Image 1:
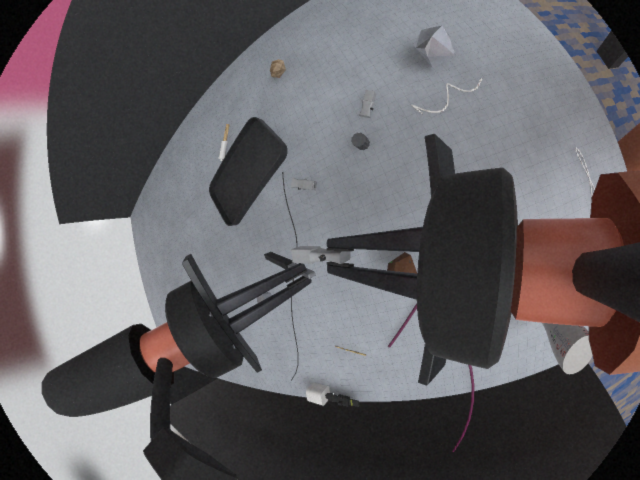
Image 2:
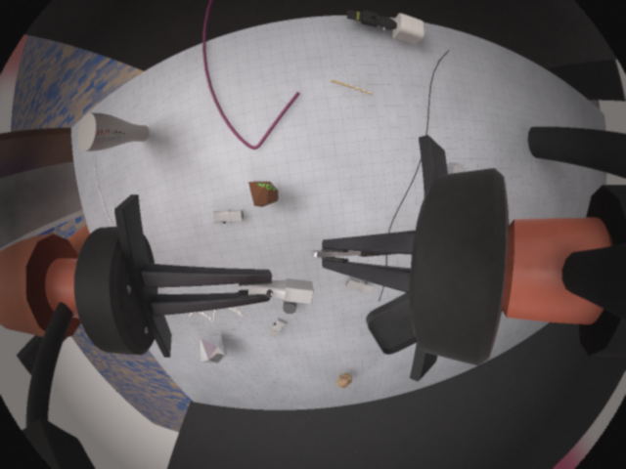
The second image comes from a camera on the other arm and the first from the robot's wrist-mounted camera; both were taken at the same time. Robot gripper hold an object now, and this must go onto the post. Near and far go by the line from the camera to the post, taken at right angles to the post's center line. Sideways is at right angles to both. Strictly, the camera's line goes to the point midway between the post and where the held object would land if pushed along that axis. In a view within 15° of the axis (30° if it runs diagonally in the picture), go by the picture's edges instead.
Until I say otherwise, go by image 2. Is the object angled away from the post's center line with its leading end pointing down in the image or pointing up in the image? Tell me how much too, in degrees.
Down, 12 deg
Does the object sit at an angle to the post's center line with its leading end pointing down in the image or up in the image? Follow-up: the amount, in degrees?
Down, 12 deg
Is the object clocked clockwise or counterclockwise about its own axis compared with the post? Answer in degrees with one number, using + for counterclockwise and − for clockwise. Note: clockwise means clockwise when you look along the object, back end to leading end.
-12
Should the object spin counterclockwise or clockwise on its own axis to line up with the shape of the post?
Counterclockwise
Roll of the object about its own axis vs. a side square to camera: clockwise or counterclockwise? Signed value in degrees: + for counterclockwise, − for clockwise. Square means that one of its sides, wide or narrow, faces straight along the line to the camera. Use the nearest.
-31
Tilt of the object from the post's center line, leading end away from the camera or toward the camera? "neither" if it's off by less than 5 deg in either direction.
Toward
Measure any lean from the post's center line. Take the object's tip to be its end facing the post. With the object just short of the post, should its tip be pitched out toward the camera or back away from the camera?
Back away from the camera
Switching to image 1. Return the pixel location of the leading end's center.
(297, 254)
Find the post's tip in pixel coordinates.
(312, 275)
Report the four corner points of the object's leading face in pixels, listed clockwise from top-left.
(290, 249), (301, 245), (302, 258), (292, 262)
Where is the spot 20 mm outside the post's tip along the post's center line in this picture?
(325, 280)
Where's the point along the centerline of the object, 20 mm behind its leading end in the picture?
(318, 255)
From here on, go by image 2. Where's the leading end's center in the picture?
(311, 292)
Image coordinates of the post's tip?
(312, 254)
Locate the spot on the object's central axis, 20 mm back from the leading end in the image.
(282, 289)
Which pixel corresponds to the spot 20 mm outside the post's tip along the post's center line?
(287, 255)
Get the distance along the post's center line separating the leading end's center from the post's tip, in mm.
4.7 mm
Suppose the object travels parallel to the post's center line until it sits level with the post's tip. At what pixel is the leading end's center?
(317, 291)
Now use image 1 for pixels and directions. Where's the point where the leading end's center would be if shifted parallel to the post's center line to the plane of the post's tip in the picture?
(294, 253)
